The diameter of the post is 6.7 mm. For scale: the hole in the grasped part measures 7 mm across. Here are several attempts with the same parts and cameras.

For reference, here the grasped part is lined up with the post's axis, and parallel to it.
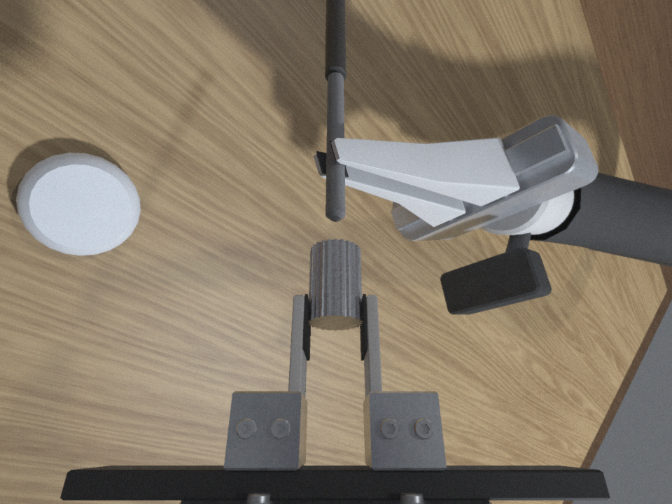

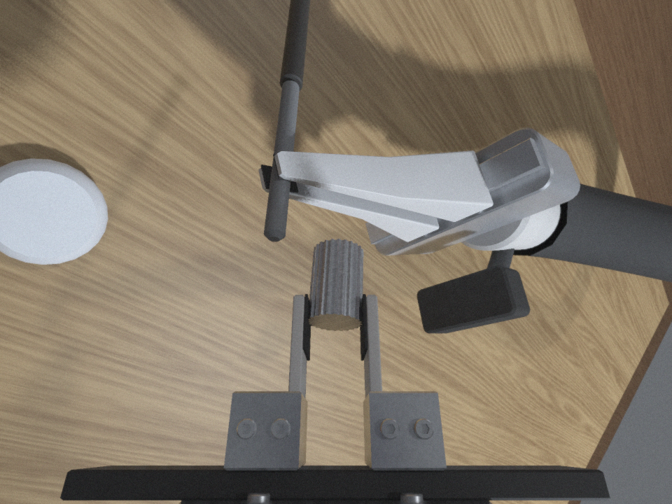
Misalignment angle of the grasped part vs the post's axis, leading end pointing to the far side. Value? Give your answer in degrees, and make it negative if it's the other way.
+1

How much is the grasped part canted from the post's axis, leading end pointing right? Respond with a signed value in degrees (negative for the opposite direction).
+2

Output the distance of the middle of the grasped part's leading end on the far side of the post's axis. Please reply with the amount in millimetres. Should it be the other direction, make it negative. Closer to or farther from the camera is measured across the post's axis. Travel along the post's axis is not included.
+4.1

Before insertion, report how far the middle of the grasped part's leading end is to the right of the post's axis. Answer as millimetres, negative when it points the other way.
+20.5
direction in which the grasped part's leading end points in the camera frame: [0.05, -0.88, 0.48]
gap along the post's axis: 0.6 mm

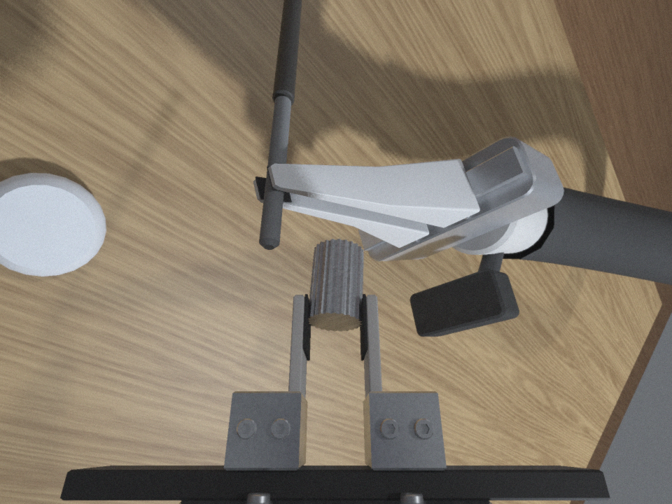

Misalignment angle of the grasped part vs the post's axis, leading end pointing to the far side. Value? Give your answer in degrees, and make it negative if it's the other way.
+1

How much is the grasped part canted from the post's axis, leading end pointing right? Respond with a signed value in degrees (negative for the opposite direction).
+3

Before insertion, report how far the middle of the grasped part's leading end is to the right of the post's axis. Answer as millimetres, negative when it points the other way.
+22.7
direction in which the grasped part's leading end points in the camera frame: [0.06, -0.87, 0.50]
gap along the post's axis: 1.6 mm

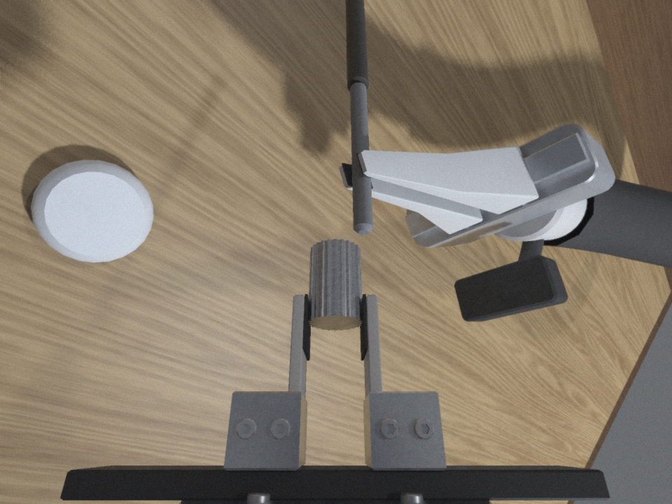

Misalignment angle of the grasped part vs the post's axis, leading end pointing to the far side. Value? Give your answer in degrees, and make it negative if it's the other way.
0

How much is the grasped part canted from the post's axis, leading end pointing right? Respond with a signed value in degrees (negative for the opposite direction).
0

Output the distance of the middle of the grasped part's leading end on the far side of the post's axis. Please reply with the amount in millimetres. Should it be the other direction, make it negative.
-1.8

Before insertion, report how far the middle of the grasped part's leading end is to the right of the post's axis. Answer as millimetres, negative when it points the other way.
-9.3
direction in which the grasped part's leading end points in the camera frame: [0.00, -0.89, 0.45]
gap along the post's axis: 7.5 mm

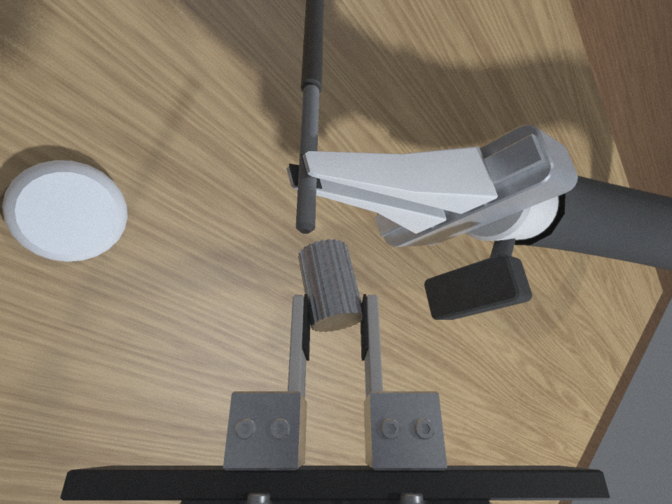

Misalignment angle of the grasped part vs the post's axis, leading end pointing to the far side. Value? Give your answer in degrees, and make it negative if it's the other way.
+2

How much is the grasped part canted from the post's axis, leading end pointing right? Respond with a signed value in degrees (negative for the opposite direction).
-12

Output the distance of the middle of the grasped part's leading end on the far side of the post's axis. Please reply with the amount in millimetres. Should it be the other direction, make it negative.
-4.2

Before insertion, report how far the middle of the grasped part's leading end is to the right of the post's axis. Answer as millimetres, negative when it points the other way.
+6.0
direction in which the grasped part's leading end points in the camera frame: [-0.21, -0.87, 0.45]
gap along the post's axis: 9.8 mm

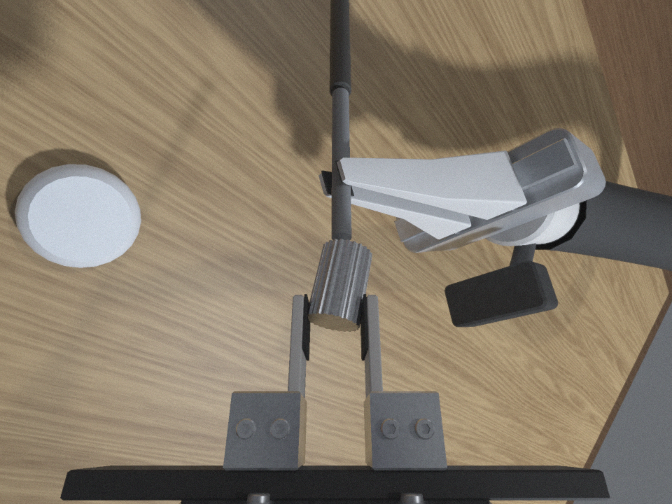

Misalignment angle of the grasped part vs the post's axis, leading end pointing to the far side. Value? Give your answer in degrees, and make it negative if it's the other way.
0

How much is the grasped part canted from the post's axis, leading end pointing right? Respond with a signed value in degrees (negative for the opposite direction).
+11

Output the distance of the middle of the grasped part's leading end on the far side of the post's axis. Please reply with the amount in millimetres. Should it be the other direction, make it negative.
-0.5

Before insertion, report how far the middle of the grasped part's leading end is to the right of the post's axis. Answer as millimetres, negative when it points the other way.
+1.9
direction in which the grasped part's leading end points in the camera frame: [0.20, -0.87, 0.44]
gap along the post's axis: 3.8 mm

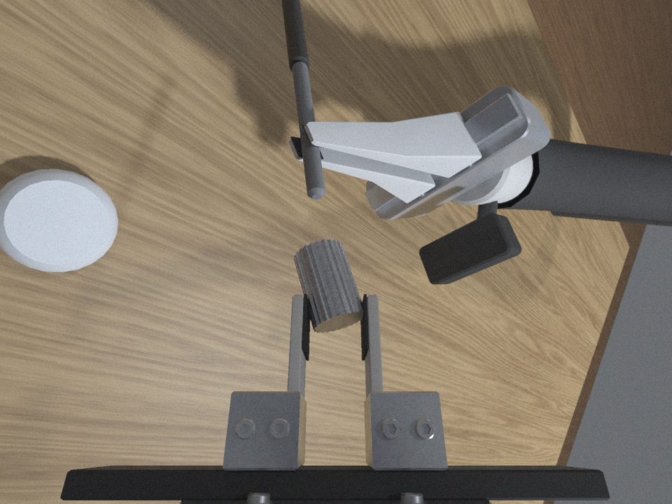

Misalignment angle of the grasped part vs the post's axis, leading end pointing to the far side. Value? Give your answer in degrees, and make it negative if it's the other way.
-1

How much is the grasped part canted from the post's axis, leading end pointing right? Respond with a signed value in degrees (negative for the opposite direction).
-9

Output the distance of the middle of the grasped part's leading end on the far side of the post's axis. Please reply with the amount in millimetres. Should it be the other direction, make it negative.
-4.2

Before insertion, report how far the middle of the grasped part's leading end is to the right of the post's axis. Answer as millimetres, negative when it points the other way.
-2.0
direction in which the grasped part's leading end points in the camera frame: [-0.29, -0.86, 0.42]
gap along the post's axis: 24.3 mm

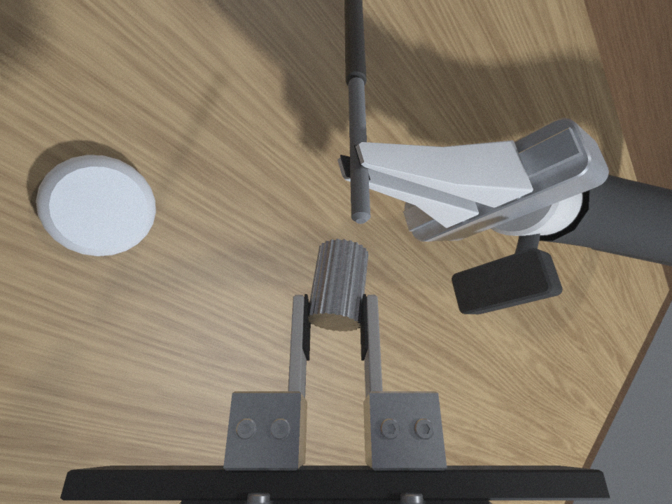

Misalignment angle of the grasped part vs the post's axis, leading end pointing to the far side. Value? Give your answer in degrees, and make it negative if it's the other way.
+2

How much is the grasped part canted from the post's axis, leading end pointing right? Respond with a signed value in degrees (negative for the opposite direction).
+7

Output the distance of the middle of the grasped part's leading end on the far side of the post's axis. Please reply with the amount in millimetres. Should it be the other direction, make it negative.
-3.2

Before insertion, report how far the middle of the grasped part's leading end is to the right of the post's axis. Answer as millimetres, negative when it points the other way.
-6.0
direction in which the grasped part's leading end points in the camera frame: [0.13, -0.87, 0.47]
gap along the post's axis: 13.3 mm
